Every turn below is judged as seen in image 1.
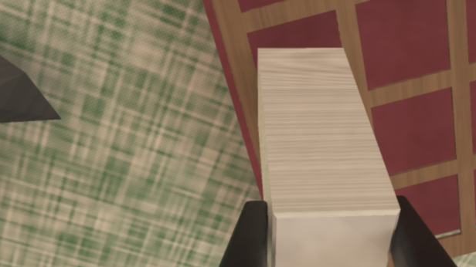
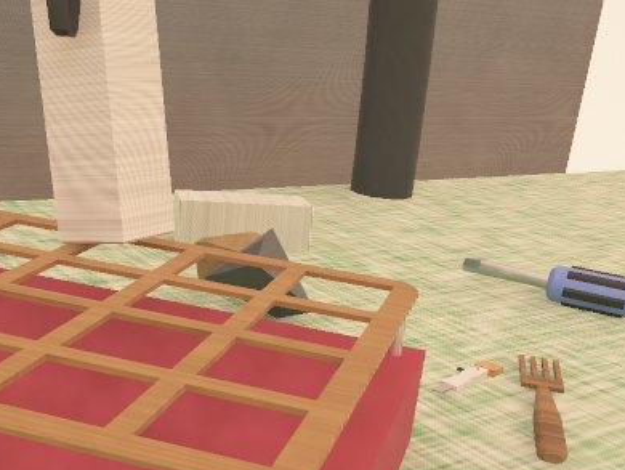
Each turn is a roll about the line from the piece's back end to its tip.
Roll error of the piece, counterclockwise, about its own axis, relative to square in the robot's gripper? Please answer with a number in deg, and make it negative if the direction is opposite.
-4
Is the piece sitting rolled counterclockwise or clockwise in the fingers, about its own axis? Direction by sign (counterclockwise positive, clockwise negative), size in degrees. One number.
-4
